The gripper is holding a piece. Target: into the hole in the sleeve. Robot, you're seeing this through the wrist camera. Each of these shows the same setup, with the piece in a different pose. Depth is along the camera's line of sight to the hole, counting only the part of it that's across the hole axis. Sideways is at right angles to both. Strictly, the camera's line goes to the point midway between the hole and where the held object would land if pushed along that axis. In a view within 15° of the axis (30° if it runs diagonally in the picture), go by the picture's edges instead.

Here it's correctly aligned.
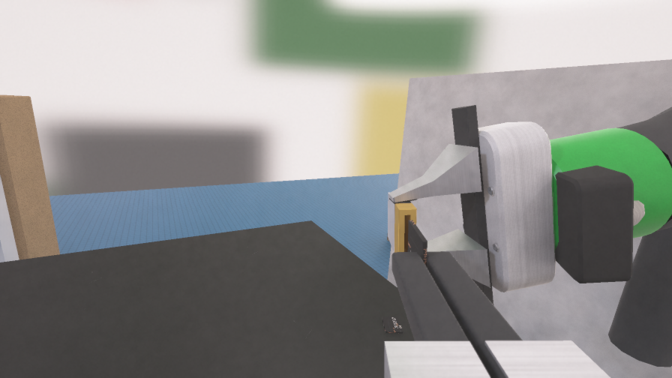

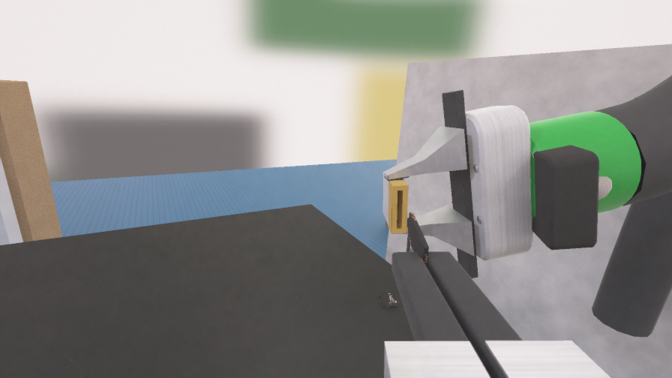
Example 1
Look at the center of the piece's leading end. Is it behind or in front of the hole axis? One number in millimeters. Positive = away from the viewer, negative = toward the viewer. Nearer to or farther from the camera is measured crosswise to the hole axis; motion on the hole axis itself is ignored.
2.8

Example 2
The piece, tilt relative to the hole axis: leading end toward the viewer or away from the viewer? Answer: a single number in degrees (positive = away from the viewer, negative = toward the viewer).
-9

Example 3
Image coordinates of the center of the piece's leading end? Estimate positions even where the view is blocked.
(409, 232)

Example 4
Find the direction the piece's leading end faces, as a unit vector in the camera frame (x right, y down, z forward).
[0.01, -0.41, 0.91]

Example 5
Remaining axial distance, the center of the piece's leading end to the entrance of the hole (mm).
30.2 mm

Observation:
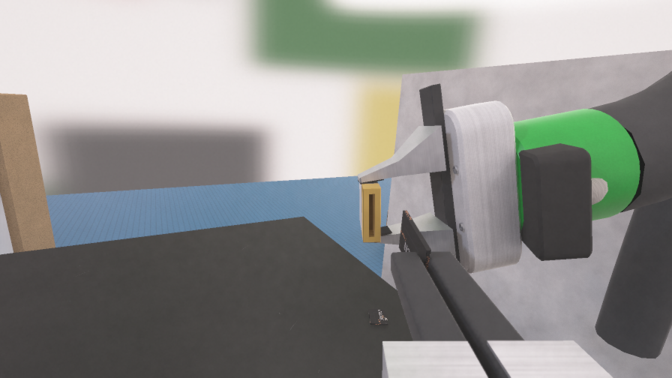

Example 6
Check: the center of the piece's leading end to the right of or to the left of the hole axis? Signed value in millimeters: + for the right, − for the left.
12.4

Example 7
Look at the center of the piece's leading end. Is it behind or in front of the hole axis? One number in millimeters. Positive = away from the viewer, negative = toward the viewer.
10.2

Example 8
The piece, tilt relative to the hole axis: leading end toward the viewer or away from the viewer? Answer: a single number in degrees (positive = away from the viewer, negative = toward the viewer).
-20

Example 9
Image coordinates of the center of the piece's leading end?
(402, 229)

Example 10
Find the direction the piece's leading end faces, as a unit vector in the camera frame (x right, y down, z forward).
[-0.14, -0.49, 0.86]

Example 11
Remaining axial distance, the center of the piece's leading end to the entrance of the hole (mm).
10.2 mm

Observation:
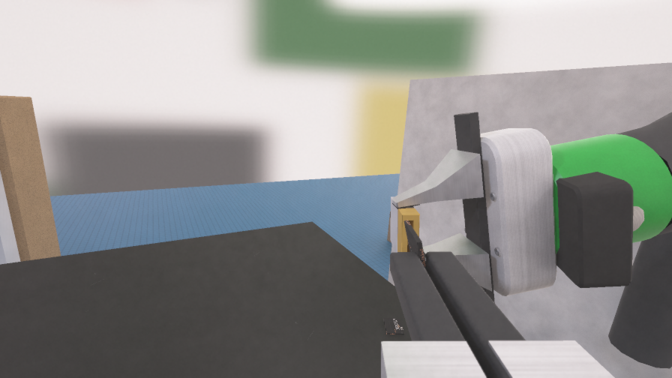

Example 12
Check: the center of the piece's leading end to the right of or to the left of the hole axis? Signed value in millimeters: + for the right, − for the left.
-0.2

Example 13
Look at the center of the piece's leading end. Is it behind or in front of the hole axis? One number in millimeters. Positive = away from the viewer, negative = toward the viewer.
-4.4

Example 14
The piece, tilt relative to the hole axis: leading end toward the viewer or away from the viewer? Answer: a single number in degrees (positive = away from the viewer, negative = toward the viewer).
0

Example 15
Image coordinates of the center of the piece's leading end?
(409, 241)

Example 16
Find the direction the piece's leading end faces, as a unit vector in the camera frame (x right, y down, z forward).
[0.03, -0.21, 0.98]

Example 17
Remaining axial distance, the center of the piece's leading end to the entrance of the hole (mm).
9.4 mm

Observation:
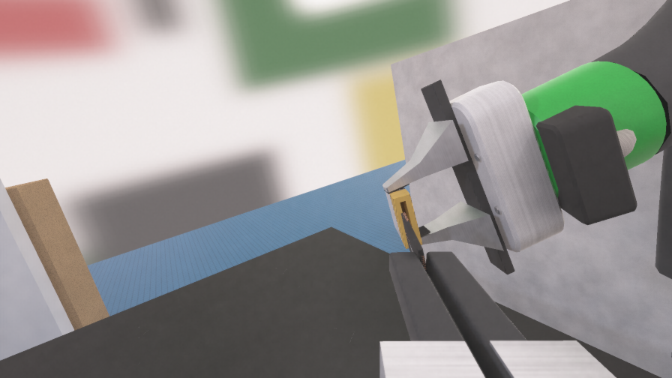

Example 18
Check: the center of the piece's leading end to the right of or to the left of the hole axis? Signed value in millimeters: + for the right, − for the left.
-3.1

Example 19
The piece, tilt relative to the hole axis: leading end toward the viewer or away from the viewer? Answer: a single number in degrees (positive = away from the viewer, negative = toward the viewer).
-14

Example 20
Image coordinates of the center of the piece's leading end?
(407, 231)

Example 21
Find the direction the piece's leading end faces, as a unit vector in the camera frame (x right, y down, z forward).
[-0.05, -0.43, 0.90]

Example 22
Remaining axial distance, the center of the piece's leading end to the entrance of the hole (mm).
13.1 mm
